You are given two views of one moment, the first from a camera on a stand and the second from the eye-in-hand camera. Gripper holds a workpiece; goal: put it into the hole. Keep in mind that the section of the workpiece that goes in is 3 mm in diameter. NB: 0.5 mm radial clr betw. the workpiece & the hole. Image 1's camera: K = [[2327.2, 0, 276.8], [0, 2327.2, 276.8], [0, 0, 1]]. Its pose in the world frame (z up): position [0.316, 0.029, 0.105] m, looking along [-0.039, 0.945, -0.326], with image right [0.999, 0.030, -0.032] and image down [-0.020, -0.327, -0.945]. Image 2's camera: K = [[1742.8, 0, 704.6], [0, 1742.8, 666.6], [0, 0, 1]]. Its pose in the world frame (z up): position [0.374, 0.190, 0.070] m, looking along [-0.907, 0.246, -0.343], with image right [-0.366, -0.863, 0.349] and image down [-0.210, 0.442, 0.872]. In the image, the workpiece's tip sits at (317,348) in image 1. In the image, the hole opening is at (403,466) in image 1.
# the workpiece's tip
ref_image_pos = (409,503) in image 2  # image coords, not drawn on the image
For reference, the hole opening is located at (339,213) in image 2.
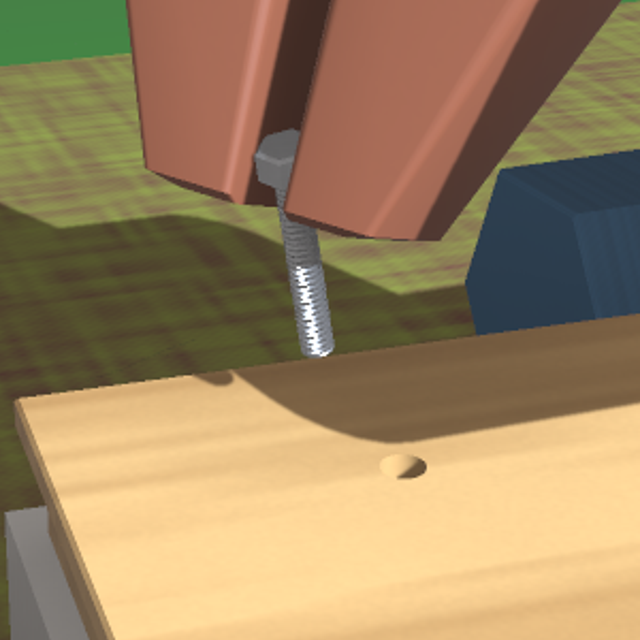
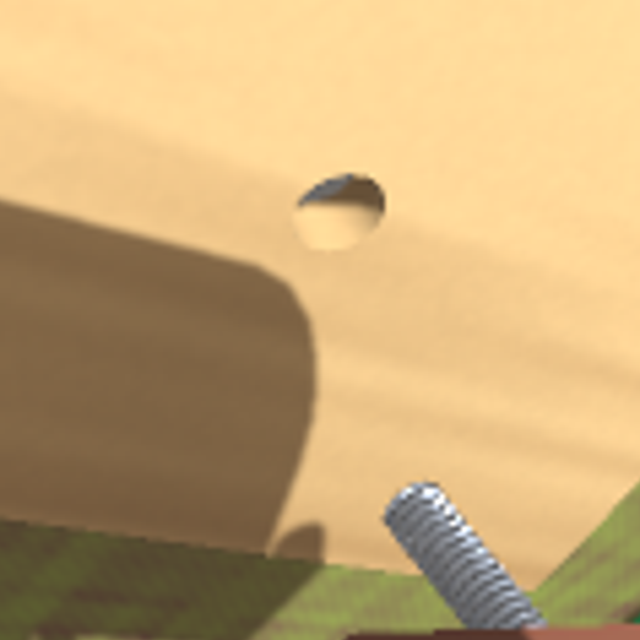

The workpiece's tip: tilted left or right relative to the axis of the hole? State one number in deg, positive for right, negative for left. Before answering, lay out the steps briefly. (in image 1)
Tip at (317,348)
20 mm back along its center line: (287,153)
If it were straight, that would be at (321,134)
The difference has a component of 33.0 px left
At about 12.2 px/mm, that's 33.0 / 12.2 = 2.7 mm
Its rear end leans asin(2.7 / 20) = 8° that way, so its tip points right
=> 8
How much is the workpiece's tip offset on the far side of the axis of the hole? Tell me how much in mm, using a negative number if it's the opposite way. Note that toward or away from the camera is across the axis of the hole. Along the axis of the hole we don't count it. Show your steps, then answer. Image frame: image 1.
Image 1: tip at (317,348), hole at (403,466)
Image 2: tip at (409,503), hole at (339,213)
Let g be the gap along the axis, d the offset away from image 1's camera, and s the offset to the right in image 1
s ≈ -7.6 mm
In image 1 it looks 9.9 mm out along the axis: 0.85 g + 0.52 d + 0.01 s = 9.9
In image 2 it looks -3.1 mm across the axis (right is positive): -0.96 d - 0.27 s = -3.1
Solving: g = 8.5 mm, d = 5.4 mm
=> 5.4
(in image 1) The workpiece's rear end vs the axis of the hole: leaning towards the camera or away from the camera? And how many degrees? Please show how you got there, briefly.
If it were straight, the workpiece would be seen about 62° from end-on
It's seen about 53° from end-on
Its rear end leans 62 - 53 = 9° towards the camera, so its tip points away from the camera
=> Towards, 9°
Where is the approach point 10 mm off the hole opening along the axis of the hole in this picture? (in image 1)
(407,364)
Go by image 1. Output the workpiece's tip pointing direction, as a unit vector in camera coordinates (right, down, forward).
[0.13, 0.81, 0.57]
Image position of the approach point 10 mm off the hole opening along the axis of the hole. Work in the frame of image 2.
(430,390)
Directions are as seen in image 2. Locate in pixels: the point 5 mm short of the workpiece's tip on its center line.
(474,585)
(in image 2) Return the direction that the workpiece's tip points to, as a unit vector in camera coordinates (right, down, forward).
[-0.61, -0.73, 0.31]
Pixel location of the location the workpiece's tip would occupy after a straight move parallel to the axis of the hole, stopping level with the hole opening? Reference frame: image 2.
(341,364)
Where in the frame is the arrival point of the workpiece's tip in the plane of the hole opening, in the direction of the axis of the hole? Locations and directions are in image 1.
(316,432)
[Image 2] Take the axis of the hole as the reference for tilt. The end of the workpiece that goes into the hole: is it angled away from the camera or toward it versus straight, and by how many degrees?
Toward the camera, 5°
